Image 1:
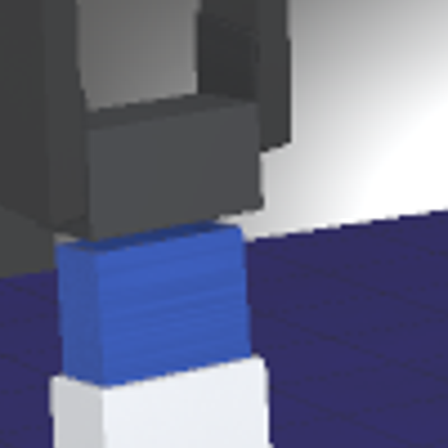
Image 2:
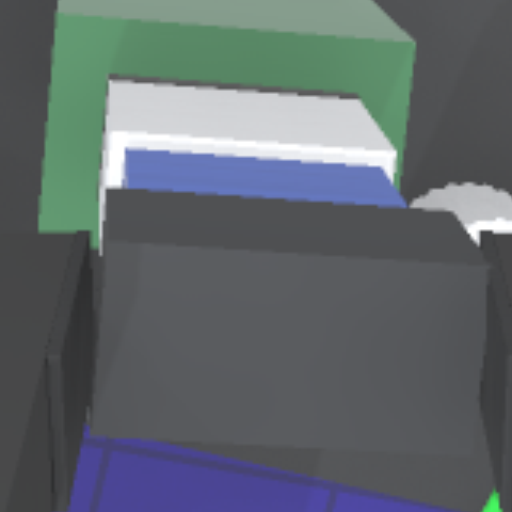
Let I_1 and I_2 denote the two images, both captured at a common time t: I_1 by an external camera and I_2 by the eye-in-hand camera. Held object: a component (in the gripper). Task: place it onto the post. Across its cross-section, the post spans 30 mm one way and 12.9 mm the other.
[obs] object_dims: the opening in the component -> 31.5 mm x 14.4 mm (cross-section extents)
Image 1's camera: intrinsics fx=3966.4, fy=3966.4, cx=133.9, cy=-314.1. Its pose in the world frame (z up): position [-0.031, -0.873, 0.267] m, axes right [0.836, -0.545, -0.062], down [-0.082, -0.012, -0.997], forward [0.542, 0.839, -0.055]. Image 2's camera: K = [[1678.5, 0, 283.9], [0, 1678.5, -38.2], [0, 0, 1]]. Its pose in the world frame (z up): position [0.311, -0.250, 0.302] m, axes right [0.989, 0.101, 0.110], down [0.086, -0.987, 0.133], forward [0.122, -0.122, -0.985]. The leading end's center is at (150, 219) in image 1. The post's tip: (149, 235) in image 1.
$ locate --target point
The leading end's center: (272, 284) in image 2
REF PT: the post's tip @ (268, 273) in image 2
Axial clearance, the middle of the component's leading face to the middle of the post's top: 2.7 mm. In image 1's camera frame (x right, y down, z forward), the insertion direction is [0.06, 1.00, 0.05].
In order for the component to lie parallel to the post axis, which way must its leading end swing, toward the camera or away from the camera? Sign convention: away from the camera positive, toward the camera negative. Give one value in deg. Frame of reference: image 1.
0
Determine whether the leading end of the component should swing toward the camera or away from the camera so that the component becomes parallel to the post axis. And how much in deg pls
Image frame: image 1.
0°
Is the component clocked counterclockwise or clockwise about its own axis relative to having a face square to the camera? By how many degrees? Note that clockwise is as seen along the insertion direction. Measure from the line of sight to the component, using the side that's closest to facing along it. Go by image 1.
Counterclockwise, 33°
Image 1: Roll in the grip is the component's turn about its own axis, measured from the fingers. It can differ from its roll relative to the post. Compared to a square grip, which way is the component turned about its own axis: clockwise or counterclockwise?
Clockwise
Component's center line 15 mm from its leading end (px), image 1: (144, 133)
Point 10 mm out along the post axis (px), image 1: (145, 177)
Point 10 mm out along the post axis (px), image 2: (279, 305)
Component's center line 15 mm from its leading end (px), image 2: (288, 336)
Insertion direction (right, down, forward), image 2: [-0.11, -0.13, 0.99]
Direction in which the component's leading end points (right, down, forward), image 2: [-0.11, -0.13, 0.99]
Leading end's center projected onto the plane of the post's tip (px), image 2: (269, 276)
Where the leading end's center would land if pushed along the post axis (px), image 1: (150, 235)
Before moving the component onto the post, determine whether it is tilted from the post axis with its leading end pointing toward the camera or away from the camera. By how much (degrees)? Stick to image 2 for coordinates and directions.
0°
